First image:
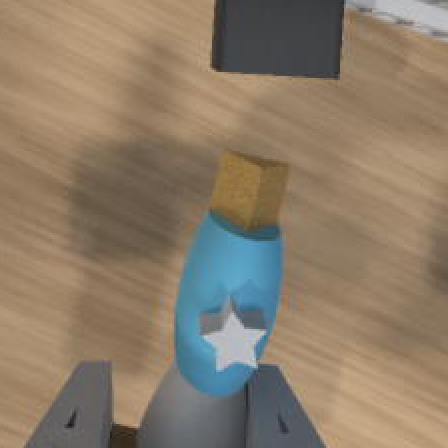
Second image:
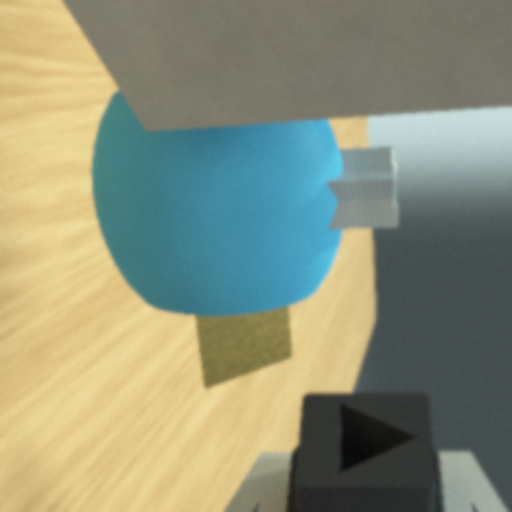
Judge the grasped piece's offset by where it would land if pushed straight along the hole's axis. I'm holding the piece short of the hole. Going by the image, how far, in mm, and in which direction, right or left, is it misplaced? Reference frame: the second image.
11.0 mm, left

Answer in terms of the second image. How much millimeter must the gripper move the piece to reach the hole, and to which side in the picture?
11.0 mm to the right

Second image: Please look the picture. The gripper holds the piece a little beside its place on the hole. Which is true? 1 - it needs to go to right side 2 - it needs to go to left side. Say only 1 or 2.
1

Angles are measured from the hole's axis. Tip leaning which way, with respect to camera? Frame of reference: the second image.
Toward the camera.

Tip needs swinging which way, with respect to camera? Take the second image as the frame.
Away from the camera.
